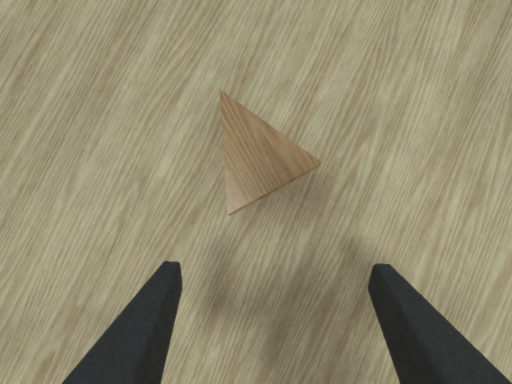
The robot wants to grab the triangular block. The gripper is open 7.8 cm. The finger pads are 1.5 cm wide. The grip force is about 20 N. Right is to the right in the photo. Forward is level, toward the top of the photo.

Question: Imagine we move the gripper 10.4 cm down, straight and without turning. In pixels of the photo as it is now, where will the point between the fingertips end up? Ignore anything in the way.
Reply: [266, 255]

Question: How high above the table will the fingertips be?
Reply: -0.4 cm

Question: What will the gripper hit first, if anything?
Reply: The table

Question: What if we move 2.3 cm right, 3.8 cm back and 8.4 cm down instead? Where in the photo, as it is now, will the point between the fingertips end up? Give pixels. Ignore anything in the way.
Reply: [302, 317]
